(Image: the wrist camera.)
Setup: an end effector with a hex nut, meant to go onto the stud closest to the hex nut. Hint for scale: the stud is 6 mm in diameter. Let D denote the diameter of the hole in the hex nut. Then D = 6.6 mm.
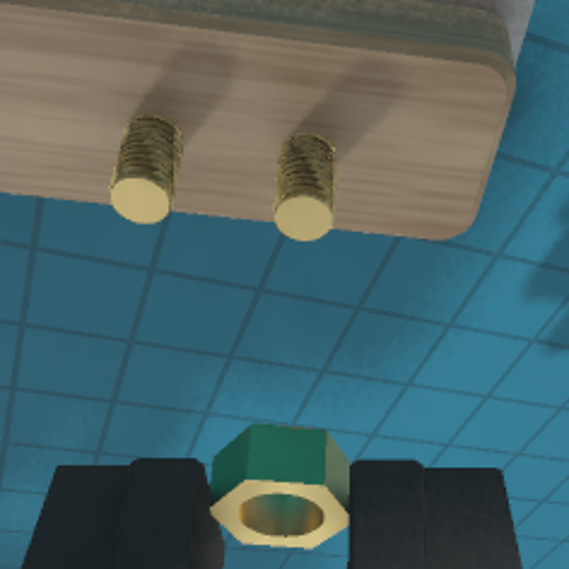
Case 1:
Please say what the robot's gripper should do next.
It's lined up and straight, so slide it straight on.
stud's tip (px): (303, 219)
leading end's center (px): (285, 459)
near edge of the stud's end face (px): (305, 195)
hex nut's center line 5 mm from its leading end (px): (281, 514)
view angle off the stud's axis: 42°
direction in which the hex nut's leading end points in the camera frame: [0.02, -0.82, 0.57]
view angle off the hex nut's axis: 57°
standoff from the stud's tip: 27.3 mm
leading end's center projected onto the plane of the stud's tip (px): (302, 221)
